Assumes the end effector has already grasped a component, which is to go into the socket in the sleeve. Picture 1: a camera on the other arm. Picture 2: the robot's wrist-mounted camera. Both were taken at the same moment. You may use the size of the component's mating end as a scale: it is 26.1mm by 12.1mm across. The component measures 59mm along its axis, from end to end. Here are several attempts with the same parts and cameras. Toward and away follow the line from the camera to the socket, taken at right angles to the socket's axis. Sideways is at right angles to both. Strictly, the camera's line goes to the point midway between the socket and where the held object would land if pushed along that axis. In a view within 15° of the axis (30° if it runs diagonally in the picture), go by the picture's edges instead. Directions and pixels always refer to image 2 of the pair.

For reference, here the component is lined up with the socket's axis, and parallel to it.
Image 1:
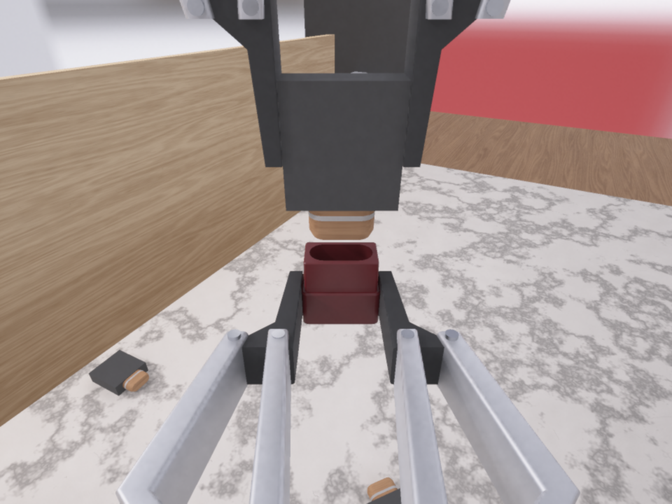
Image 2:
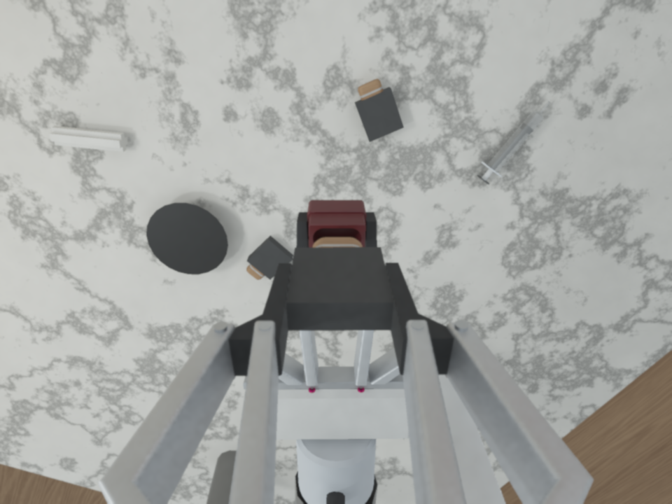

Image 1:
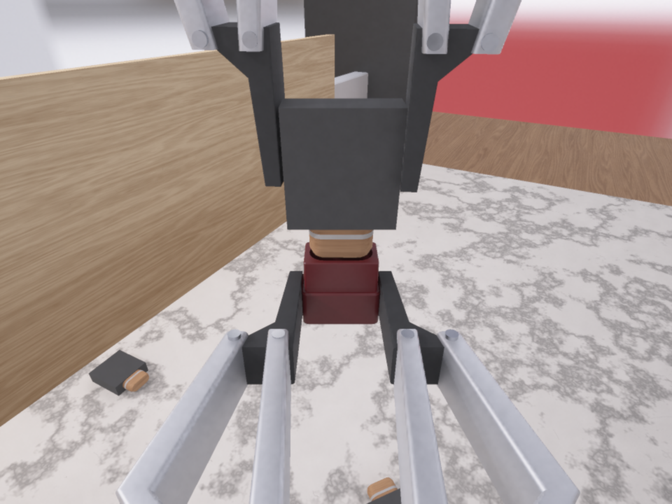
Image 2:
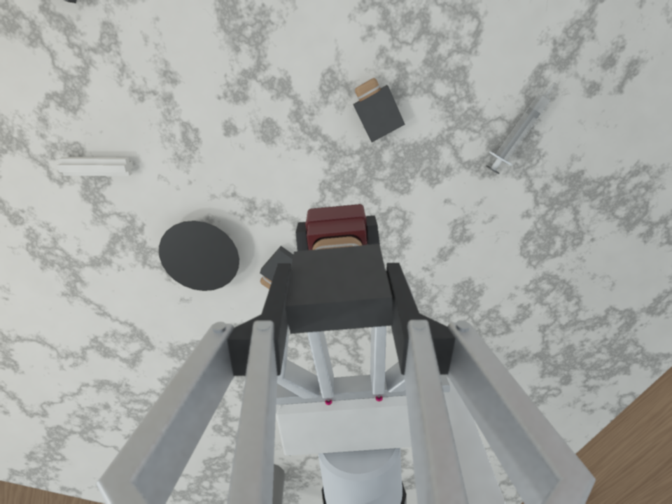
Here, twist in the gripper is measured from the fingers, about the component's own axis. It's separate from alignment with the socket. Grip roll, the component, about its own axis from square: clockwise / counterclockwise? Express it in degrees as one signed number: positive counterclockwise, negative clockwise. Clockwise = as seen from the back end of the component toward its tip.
6
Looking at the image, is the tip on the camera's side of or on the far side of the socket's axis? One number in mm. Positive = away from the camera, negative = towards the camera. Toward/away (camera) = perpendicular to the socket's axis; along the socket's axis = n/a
0
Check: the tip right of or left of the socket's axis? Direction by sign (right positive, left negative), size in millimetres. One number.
0
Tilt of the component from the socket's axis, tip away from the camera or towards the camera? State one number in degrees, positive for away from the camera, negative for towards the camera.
0
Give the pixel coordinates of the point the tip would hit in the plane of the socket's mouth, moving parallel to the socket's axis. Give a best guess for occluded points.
x=337, y=246

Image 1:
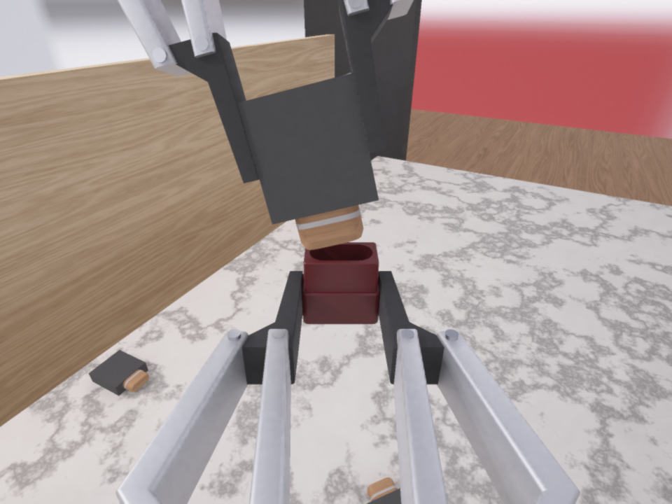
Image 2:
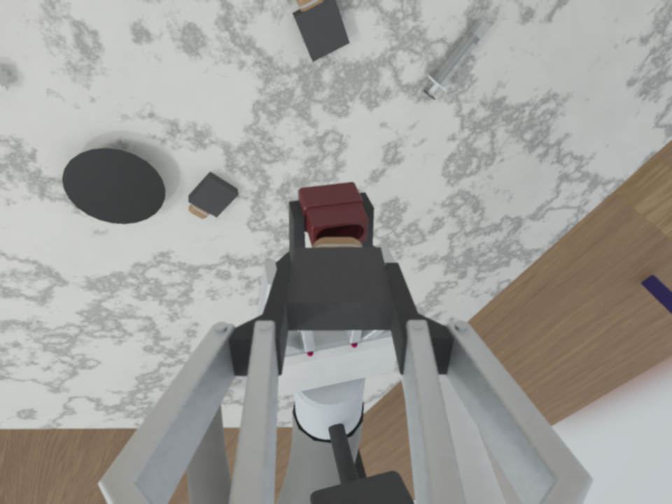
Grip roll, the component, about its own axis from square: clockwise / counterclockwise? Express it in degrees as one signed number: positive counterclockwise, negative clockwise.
0
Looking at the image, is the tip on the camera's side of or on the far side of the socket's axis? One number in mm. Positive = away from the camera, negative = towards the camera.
1
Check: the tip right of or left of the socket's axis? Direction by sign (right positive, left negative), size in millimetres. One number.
-4
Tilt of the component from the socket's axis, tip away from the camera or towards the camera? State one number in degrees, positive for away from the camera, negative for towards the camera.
20
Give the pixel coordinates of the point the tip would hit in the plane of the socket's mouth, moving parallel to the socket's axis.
x=334, y=238

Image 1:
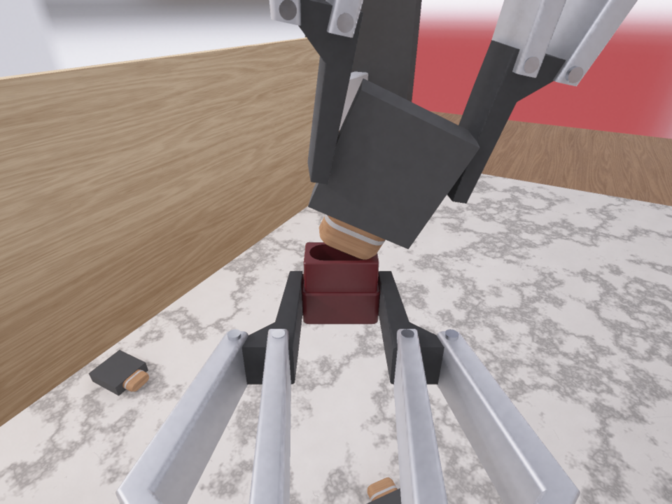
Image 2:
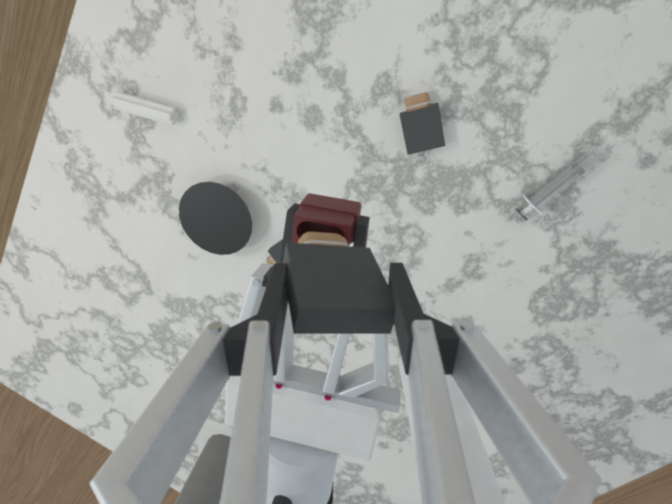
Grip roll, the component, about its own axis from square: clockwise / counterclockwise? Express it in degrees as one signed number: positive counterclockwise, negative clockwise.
-12
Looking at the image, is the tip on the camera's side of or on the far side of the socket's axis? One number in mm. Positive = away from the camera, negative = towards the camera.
1
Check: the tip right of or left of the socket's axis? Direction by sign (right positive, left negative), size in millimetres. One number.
2
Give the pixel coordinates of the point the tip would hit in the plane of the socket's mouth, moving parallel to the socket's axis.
x=323, y=237

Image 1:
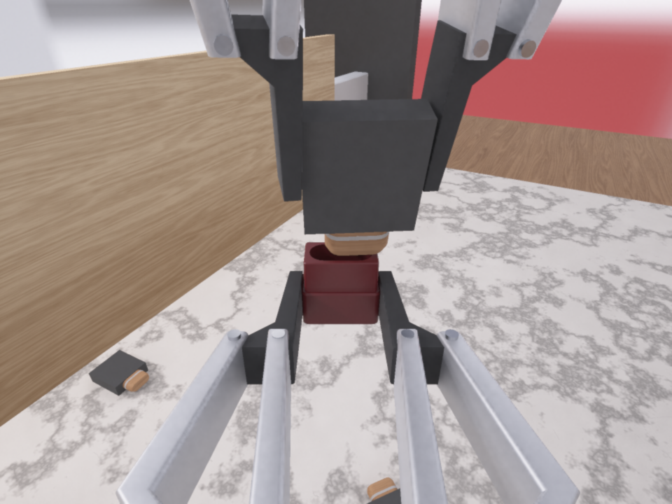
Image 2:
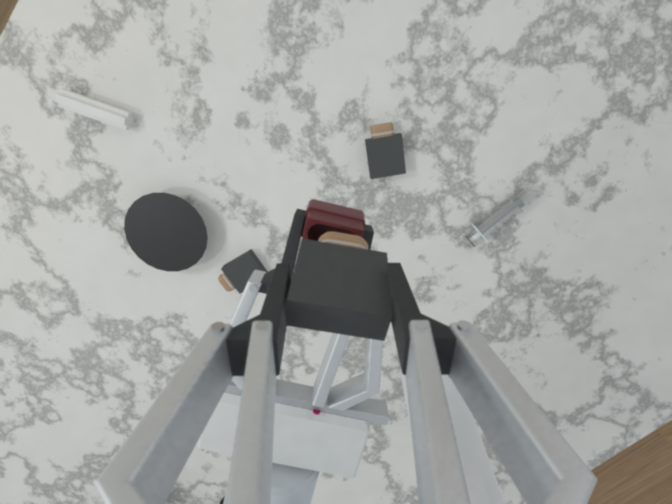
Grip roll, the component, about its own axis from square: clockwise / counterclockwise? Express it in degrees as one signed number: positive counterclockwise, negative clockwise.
-9
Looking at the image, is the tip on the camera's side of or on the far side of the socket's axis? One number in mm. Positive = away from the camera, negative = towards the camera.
1
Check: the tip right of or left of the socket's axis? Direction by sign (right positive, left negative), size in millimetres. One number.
6
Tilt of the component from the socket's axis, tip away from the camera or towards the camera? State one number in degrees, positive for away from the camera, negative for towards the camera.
-12
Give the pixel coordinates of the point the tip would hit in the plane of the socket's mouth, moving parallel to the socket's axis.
x=343, y=240

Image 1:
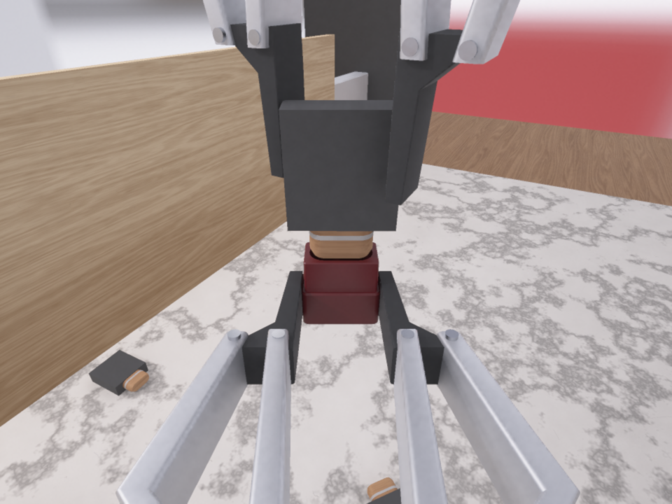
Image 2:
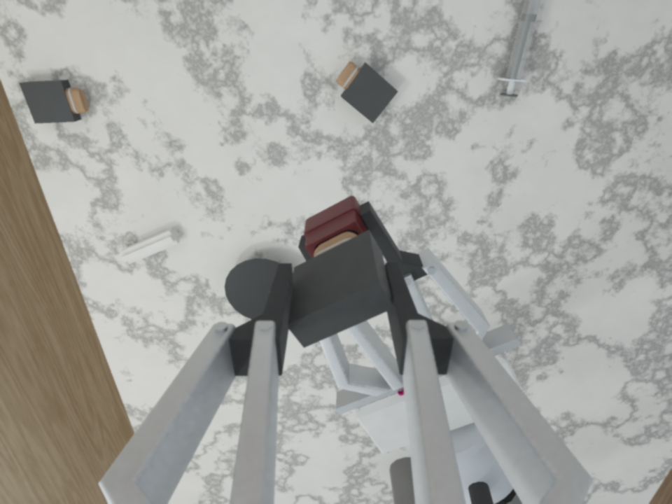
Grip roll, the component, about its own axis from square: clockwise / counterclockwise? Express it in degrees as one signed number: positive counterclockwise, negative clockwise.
29
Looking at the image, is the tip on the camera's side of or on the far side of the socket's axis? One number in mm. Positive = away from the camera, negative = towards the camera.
0
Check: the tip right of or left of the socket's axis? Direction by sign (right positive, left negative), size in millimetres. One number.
0
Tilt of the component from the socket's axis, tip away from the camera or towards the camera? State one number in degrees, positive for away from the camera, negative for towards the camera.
0
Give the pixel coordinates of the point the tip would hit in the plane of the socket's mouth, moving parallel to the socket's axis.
x=337, y=246
